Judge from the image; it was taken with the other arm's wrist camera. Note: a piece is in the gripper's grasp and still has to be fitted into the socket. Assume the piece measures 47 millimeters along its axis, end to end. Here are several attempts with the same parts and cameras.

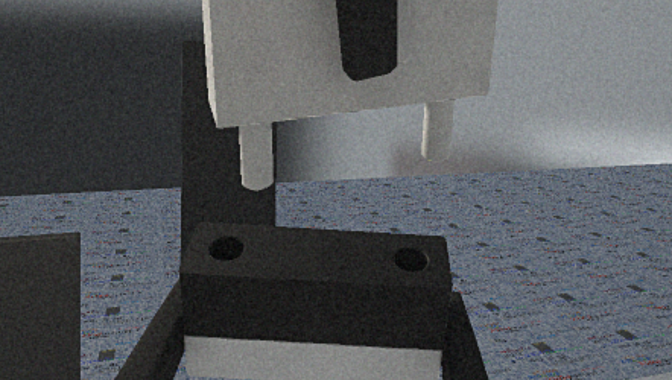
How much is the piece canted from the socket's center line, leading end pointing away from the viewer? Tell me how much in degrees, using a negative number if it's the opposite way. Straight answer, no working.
-3

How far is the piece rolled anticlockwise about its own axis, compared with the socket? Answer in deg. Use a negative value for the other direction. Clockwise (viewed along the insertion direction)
21

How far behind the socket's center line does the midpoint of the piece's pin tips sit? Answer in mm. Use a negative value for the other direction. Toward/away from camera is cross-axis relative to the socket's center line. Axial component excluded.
5.6

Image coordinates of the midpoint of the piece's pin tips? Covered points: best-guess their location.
(350, 169)

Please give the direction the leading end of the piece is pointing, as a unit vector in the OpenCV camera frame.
[-0.03, 0.93, 0.36]

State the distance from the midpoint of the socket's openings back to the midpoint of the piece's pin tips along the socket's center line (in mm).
17.3

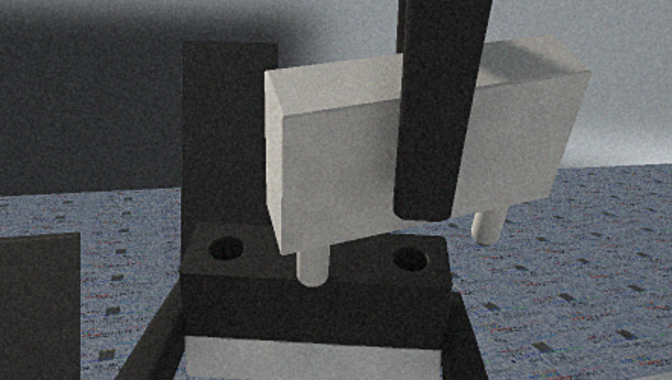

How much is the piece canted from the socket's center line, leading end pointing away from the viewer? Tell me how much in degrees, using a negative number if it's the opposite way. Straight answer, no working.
11

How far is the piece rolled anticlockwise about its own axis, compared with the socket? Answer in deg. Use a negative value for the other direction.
21

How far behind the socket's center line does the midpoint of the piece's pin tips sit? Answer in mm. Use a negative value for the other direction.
-0.3

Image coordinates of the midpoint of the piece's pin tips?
(402, 254)

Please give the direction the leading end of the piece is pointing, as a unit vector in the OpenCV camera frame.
[-0.08, 0.81, 0.58]

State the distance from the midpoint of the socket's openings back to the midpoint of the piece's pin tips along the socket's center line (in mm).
1.5

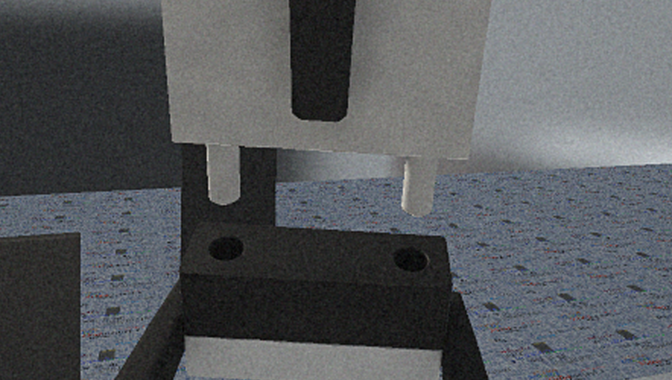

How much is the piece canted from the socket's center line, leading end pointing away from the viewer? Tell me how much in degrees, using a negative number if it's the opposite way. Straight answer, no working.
0

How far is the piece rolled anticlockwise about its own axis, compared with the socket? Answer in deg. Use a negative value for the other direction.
0

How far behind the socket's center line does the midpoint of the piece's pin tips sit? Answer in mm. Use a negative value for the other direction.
0.0

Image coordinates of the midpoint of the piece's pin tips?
(320, 203)

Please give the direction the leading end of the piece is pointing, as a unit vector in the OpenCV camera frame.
[-0.06, 0.91, 0.42]

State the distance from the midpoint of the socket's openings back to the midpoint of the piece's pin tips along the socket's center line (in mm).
12.7

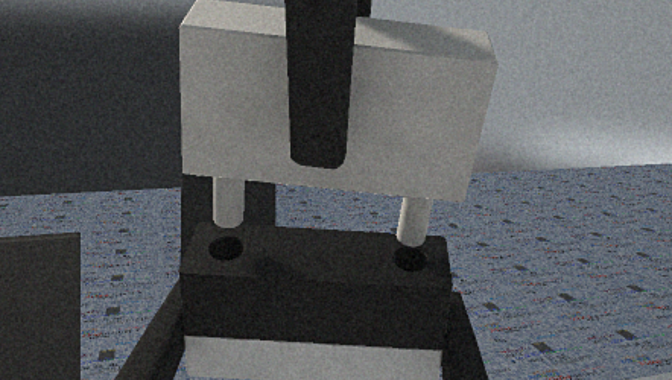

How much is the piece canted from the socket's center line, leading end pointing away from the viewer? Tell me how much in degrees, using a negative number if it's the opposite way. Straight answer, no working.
5

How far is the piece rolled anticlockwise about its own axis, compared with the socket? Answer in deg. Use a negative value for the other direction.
1

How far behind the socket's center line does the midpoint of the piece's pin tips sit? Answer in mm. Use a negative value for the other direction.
3.2

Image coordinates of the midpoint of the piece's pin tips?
(320, 229)

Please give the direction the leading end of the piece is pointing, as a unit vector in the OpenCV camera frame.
[-0.12, 0.87, 0.48]

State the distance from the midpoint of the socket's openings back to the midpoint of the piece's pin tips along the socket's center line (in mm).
3.7

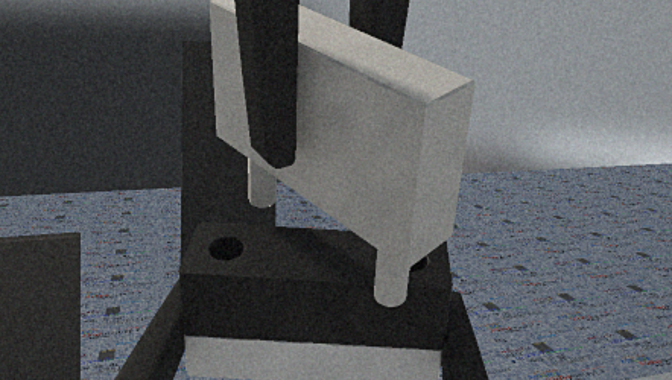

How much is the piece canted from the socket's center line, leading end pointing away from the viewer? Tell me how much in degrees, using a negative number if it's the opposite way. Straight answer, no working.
2

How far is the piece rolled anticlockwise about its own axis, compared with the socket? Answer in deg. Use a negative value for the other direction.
-43

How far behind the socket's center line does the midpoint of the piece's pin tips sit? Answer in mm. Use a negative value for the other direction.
-0.4

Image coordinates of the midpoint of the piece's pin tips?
(320, 244)

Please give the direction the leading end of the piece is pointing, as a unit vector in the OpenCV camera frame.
[-0.06, 0.89, 0.45]

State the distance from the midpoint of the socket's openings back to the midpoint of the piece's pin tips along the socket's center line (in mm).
2.6

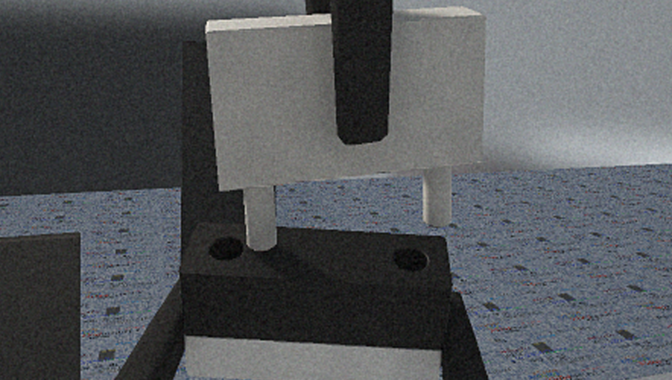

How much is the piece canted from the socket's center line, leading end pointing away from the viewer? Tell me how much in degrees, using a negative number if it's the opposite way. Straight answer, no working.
-10

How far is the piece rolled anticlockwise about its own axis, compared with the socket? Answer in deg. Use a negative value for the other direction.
14

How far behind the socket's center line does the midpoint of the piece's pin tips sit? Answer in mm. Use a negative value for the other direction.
5.2

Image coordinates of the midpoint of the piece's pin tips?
(352, 233)

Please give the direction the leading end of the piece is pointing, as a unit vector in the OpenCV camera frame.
[0.02, 0.97, 0.25]

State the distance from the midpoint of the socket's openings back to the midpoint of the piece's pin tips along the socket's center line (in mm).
1.3

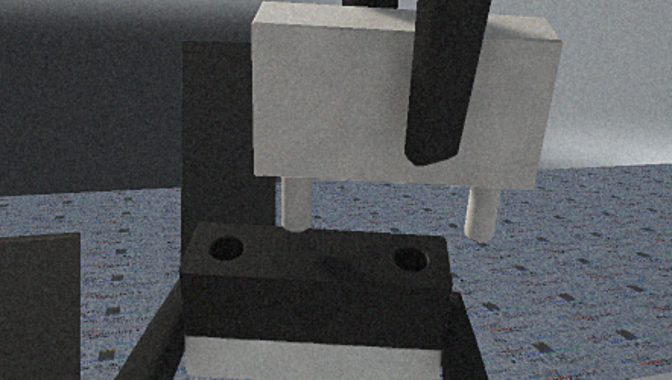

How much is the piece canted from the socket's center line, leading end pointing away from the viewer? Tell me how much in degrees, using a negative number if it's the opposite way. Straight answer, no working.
0

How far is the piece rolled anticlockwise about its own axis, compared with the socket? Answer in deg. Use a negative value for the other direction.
1

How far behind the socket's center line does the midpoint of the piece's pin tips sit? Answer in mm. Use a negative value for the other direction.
3.5

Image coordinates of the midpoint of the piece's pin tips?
(387, 229)

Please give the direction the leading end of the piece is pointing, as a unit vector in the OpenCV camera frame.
[-0.06, 0.91, 0.42]

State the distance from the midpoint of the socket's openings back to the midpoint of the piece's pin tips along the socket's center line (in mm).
4.4

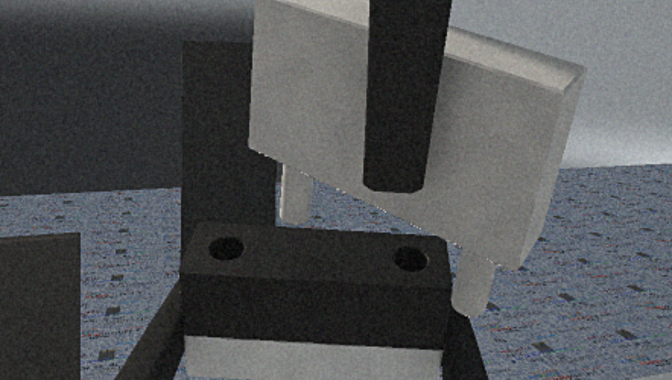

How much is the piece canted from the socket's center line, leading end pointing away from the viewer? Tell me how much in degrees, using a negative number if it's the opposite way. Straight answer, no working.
0

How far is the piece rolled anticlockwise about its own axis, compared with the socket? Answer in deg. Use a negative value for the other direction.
-31

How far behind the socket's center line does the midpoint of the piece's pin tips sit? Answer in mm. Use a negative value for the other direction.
-10.2

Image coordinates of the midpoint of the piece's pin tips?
(375, 258)

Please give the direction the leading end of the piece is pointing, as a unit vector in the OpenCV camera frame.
[-0.11, 0.91, 0.41]

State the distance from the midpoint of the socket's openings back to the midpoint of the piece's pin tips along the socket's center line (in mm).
8.1
